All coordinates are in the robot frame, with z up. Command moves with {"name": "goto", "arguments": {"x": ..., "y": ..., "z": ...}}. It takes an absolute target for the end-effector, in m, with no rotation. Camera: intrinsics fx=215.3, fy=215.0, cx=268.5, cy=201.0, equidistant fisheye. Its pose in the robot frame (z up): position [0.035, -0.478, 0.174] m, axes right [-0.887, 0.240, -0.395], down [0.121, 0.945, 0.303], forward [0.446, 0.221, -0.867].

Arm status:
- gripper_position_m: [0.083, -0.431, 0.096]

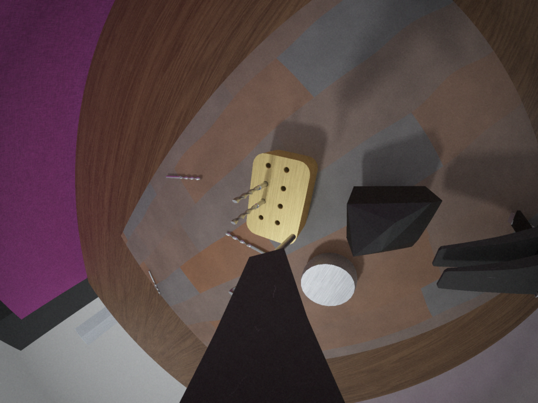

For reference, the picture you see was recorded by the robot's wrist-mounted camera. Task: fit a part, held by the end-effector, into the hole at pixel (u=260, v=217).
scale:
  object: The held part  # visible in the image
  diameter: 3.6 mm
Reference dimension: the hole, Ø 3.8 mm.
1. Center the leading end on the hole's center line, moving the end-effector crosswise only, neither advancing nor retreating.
{"name": "goto", "arguments": {"x": 0.122, "y": -0.432, "z": 0.096}}

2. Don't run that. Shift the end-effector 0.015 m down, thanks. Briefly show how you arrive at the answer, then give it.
Now at [0.083, -0.431, 0.096]
Move by [0.000, 0.000, -0.015]
x: 0.083 + 0.000 = 0.083
y: -0.431 + 0.000 = -0.431
z: 0.096 - 0.015 = 0.081
Answer: {"name": "goto", "arguments": {"x": 0.083, "y": -0.431, "z": 0.081}}
